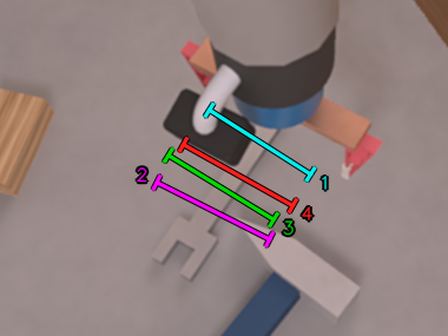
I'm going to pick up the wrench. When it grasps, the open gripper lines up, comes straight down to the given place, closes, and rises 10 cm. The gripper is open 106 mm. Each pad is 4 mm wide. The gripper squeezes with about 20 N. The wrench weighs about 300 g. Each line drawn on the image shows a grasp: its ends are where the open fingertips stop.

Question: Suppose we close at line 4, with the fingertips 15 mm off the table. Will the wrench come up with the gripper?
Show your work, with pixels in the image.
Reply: Open fingertips: (183, 144) and (292, 205)
Way in: clear.
Between the pads: nothing. They close 5 mm short of it.
Answer: No.
